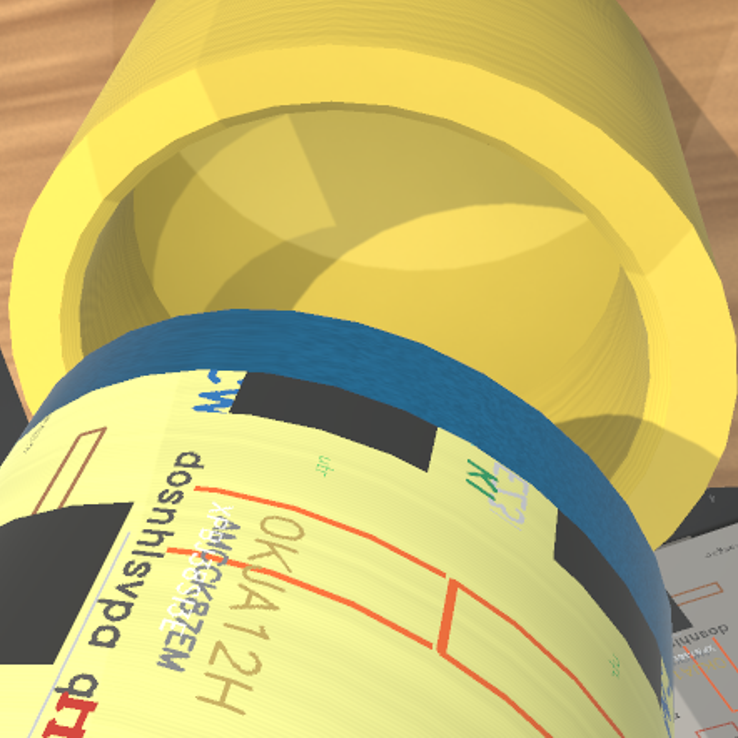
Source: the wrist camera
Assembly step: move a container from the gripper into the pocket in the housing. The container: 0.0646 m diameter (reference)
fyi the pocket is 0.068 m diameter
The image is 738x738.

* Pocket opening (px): (347, 371)
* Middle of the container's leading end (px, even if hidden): (319, 573)
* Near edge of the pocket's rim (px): (382, 122)
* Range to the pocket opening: 16.2 cm
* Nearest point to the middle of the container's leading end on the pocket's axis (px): (319, 564)
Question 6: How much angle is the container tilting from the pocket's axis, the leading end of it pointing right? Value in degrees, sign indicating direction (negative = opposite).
6
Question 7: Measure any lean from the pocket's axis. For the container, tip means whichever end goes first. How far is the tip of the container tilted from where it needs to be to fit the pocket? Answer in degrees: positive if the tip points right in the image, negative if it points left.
+6°
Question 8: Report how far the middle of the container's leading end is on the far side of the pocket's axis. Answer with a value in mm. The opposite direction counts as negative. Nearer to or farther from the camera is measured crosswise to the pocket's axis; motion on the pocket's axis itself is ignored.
1.2
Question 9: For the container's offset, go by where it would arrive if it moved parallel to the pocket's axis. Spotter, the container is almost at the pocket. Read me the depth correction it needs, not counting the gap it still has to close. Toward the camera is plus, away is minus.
+1.2 mm
